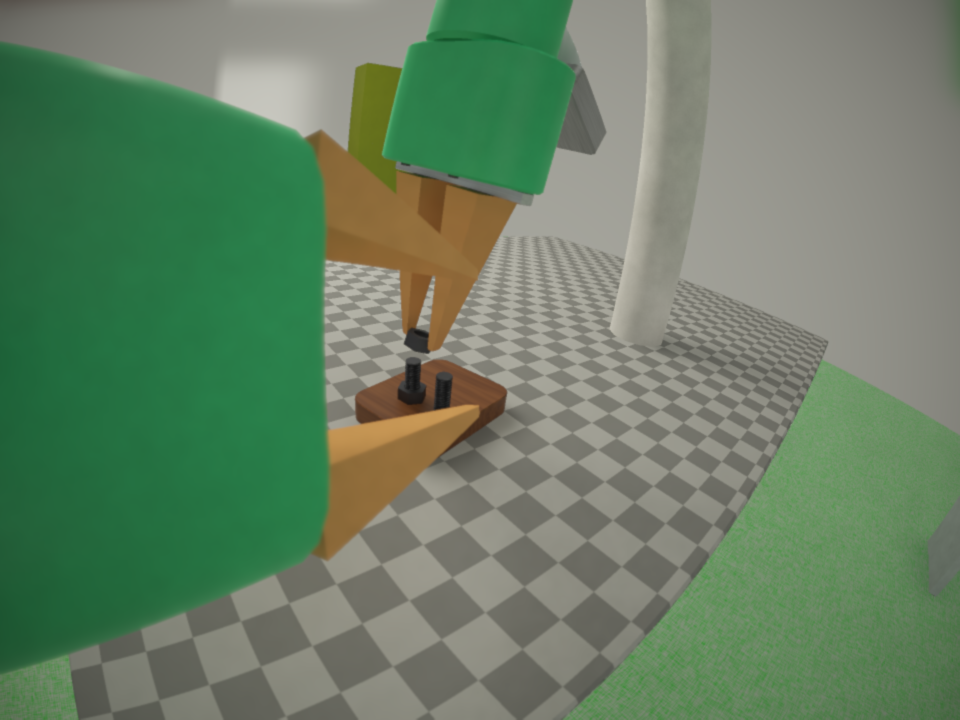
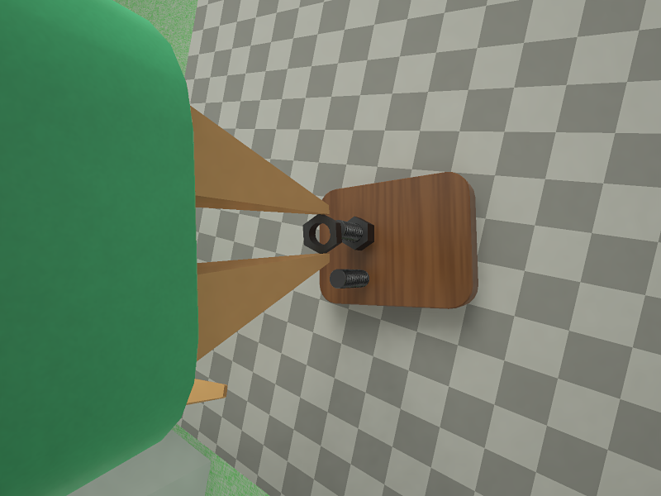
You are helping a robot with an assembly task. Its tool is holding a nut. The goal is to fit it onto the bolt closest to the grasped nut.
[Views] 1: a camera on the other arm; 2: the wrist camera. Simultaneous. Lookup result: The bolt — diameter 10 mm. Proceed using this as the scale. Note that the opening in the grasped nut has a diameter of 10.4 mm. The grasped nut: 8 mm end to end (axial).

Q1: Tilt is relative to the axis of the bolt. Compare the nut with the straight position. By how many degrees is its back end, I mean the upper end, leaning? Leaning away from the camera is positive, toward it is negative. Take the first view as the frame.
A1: +5°
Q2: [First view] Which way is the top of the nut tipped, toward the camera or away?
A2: away
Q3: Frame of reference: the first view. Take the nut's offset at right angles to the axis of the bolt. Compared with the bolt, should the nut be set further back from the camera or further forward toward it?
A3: Further back
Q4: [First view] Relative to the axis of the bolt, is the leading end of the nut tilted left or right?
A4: left
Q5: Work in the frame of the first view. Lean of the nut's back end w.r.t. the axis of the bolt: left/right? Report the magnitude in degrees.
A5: 15° right
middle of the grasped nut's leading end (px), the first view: (417,347)
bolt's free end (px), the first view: (413,360)
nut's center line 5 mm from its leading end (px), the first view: (420,339)
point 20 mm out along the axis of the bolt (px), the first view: (415,329)
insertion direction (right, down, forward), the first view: [-0.11, 0.89, 0.44]
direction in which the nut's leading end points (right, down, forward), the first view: [-0.36, 0.88, 0.31]
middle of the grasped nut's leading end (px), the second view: (325,233)
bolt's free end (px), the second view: (337,229)
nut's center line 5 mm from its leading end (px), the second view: (322,234)
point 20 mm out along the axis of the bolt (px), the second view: (314,224)
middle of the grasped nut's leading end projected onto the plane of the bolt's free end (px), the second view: (336,235)
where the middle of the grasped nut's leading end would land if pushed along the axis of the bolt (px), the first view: (416,362)
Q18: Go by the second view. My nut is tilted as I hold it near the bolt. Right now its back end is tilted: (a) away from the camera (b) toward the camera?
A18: b
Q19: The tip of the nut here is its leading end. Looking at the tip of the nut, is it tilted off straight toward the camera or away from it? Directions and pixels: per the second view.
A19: Away
